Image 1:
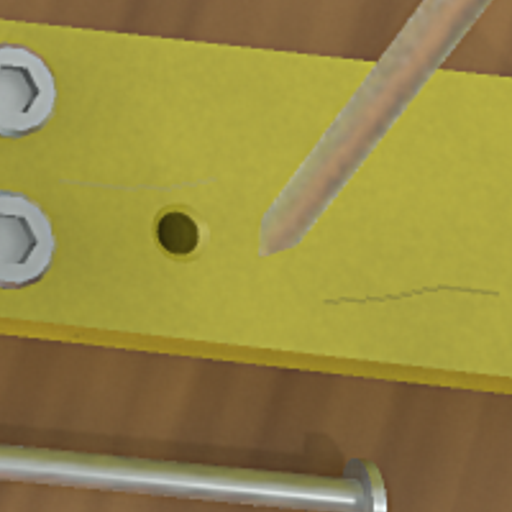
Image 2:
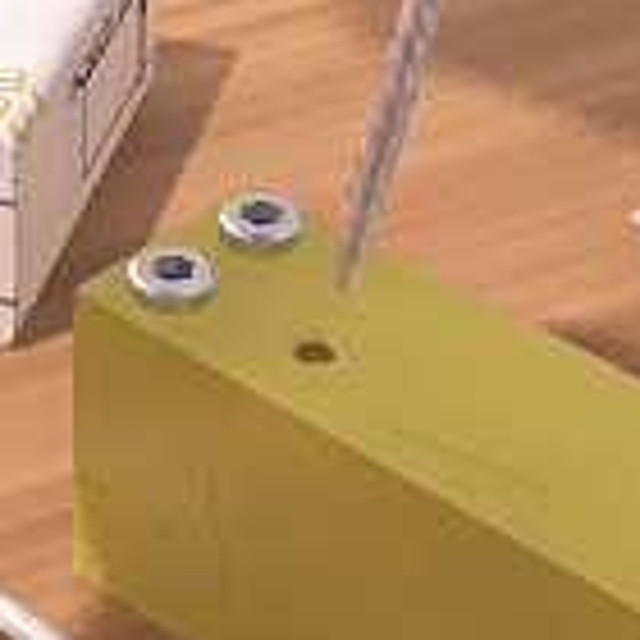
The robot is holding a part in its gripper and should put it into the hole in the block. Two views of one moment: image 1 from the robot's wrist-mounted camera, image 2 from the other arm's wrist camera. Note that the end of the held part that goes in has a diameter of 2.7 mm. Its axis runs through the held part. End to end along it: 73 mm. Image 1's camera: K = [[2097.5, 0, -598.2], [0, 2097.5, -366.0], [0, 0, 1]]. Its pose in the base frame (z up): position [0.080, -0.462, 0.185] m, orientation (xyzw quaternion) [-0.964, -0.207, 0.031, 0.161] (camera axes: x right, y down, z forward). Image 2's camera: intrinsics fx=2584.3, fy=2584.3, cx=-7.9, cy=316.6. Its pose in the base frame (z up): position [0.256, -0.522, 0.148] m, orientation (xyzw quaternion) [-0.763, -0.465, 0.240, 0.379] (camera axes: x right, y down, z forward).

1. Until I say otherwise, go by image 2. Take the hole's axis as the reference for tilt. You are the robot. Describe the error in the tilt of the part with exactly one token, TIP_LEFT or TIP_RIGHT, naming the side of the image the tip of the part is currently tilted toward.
TIP_LEFT
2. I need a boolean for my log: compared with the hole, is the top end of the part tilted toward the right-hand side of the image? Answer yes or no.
yes
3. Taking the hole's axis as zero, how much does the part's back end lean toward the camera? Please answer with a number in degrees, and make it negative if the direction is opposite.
-19
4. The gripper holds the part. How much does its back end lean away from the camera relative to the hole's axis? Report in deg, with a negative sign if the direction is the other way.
19
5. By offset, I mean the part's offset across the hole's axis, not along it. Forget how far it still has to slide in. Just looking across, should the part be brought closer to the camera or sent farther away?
farther away
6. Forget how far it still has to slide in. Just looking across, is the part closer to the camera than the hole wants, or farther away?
closer
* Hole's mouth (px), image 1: [180, 232]
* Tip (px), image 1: [261, 254]
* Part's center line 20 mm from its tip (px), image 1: [368, 115]
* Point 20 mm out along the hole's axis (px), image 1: [294, 215]
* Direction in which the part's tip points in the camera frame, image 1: [-0.01, 0.65, 0.76]
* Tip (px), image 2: [338, 293]
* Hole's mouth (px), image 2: [314, 347]
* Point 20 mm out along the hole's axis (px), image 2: [331, 122]
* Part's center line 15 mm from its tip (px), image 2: [395, 99]
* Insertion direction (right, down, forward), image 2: [0.01, 0.80, 0.60]
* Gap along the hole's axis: 7.3 mm
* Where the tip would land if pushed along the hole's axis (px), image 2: [331, 372]
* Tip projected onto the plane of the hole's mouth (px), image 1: [221, 259]
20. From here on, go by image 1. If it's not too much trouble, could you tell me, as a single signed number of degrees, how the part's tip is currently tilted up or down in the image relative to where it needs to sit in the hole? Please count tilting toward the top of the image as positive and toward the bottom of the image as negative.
-21°
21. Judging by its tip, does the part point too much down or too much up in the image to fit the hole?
down
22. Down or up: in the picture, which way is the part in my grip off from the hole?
down
